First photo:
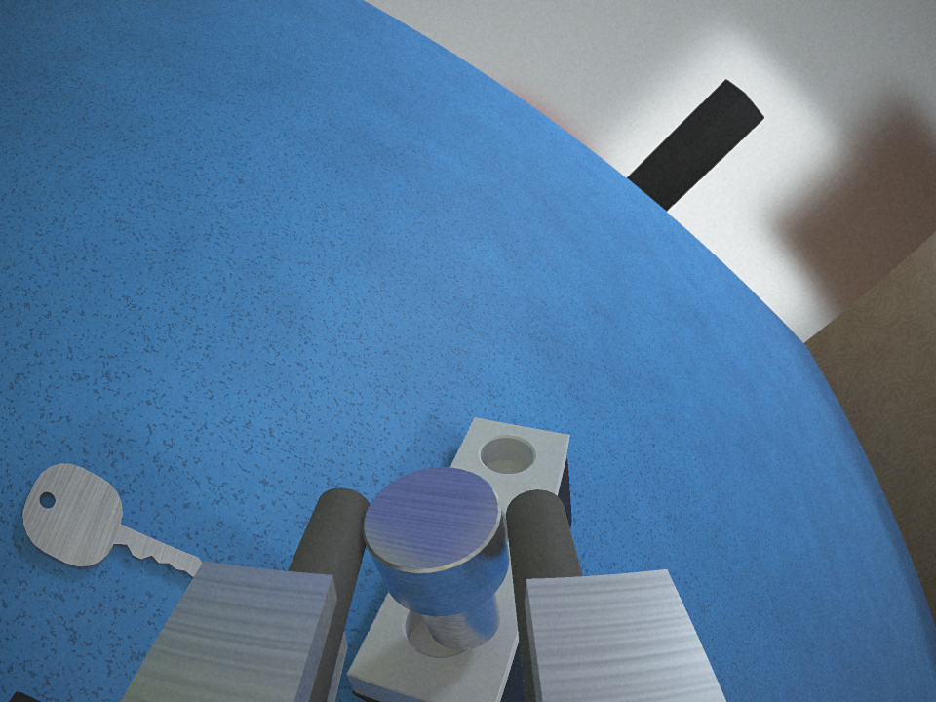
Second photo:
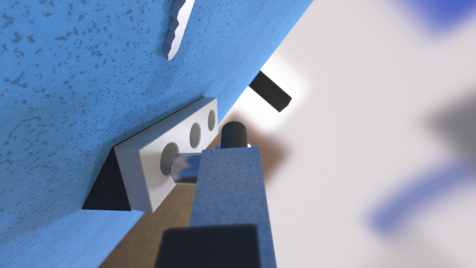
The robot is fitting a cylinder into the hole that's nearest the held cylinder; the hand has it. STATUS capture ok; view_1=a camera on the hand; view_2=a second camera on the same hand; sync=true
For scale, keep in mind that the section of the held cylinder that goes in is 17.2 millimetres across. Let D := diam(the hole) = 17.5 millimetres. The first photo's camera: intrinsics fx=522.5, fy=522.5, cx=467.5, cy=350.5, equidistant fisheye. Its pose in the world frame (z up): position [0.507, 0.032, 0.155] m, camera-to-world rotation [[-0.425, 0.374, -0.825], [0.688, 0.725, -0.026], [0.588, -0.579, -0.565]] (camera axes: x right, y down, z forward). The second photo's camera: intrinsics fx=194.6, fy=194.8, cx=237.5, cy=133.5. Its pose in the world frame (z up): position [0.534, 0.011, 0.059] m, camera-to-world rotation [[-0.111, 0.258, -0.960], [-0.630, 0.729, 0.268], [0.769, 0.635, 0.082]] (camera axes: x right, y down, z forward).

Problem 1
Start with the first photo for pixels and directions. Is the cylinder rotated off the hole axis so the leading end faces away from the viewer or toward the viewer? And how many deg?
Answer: toward, 1.2°
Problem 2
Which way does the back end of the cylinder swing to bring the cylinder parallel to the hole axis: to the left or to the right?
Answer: right
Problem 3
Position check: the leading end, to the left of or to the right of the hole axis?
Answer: right
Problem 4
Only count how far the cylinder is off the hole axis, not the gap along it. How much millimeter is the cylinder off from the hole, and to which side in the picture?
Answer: 6 mm to the right
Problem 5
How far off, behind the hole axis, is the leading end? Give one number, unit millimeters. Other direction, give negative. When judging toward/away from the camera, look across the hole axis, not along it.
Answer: -2
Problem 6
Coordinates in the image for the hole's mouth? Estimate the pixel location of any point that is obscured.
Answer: (440, 624)
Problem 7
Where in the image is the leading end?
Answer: (465, 622)
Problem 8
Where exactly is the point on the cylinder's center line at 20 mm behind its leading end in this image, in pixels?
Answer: (449, 576)
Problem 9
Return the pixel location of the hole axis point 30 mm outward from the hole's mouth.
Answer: (435, 553)
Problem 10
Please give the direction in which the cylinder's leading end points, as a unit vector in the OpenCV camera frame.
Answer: [0.15, 0.85, 0.50]
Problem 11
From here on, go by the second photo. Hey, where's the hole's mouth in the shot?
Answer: (170, 159)
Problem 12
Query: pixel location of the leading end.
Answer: (177, 168)
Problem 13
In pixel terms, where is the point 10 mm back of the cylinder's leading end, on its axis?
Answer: (193, 168)
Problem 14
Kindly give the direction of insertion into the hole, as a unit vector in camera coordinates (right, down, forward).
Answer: [-0.98, -0.09, 0.20]
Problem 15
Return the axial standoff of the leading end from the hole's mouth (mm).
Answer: 3 mm
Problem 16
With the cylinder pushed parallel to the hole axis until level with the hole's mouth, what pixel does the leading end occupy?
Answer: (172, 167)
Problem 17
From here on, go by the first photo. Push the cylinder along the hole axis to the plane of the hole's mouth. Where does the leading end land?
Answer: (465, 628)
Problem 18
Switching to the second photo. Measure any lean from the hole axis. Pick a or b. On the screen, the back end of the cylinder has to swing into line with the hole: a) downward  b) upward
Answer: a
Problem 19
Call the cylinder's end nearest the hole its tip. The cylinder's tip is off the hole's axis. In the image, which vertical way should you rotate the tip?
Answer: Up
